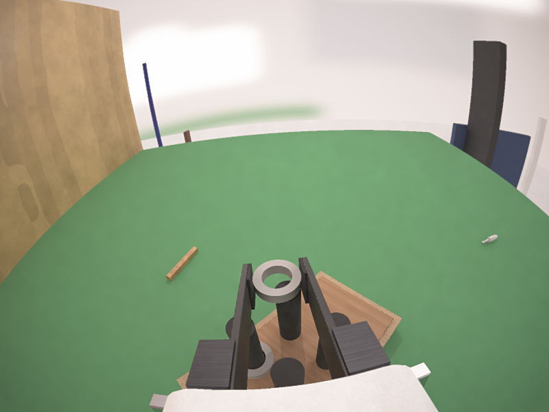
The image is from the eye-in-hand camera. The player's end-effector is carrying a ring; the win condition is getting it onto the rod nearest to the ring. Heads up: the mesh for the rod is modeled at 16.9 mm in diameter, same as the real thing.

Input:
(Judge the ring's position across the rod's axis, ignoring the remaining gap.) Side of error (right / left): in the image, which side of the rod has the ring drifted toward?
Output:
Left
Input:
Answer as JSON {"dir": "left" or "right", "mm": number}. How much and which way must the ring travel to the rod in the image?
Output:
{"dir": "right", "mm": 5.9}
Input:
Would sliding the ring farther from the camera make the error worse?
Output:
Yes
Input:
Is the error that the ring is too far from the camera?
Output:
Yes
